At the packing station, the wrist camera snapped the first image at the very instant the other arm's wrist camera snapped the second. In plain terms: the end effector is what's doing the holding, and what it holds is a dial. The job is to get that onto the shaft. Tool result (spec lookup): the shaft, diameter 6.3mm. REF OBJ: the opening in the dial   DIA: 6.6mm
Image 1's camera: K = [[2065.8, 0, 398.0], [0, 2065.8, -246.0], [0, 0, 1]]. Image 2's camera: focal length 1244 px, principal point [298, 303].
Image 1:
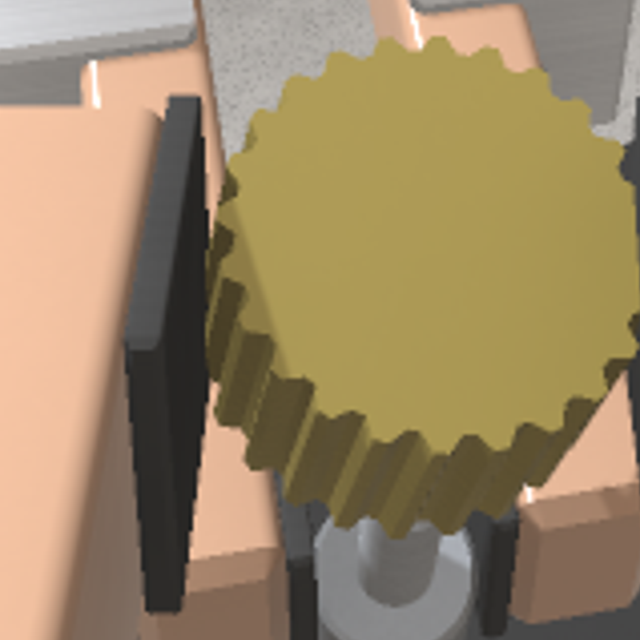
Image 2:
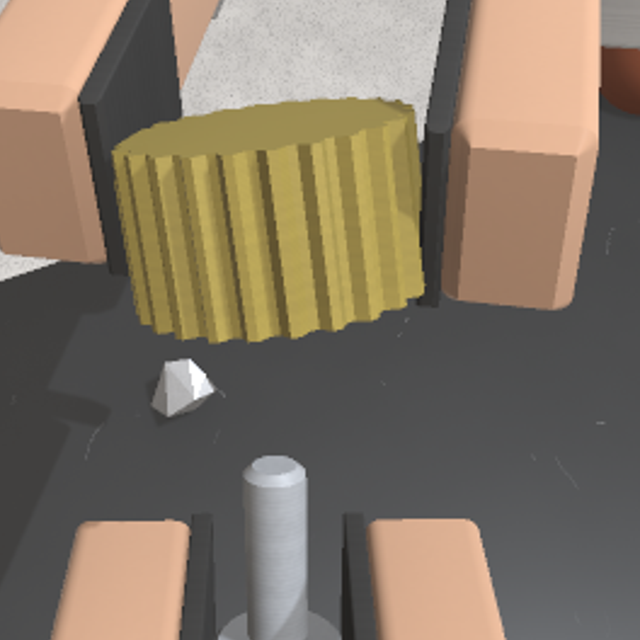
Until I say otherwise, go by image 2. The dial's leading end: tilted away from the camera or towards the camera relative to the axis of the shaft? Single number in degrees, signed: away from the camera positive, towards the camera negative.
-2

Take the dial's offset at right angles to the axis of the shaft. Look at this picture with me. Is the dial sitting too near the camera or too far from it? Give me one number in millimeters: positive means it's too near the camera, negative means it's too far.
+3.8 mm
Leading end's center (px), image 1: [397, 331]
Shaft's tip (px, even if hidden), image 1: [408, 484]
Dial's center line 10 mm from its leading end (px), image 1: [424, 269]
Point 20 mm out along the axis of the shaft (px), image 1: [426, 380]
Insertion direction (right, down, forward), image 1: [-0.05, 0.62, 0.78]
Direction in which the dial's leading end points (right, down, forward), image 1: [-0.17, 0.61, 0.78]
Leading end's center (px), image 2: [283, 292]
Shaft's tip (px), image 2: [274, 465]
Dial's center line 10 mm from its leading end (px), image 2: [269, 187]
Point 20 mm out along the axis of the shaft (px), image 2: [270, 275]
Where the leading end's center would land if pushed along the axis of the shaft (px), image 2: [286, 482]
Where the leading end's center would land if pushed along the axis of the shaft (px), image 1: [383, 436]
